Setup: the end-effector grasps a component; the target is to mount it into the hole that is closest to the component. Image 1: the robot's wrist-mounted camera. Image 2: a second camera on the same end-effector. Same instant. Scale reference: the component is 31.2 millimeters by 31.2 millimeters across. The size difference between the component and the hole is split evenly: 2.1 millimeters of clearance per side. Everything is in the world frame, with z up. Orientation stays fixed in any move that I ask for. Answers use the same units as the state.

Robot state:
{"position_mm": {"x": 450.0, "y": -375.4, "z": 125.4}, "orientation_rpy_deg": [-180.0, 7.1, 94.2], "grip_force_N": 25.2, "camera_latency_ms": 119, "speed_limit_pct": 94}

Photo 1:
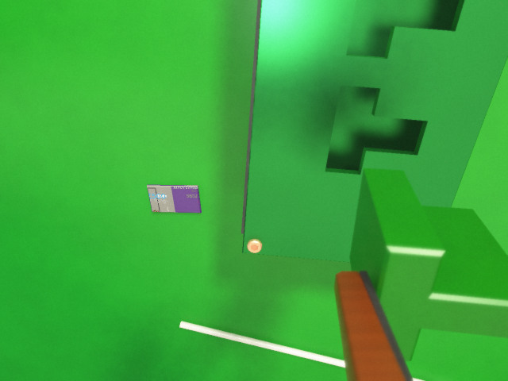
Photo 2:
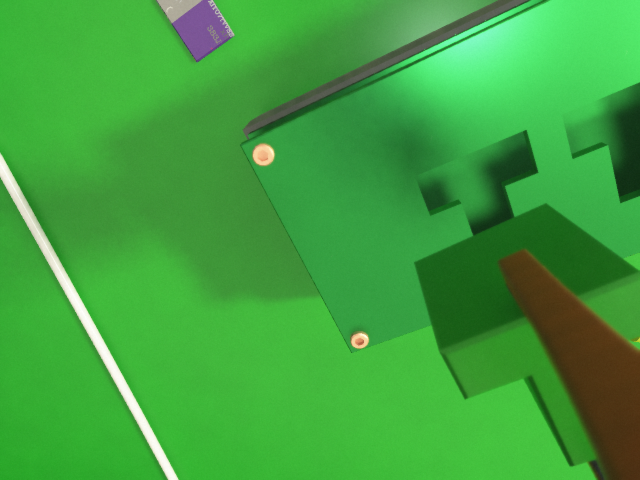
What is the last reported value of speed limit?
94%
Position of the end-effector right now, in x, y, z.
{"x": 450.0, "y": -375.4, "z": 125.4}
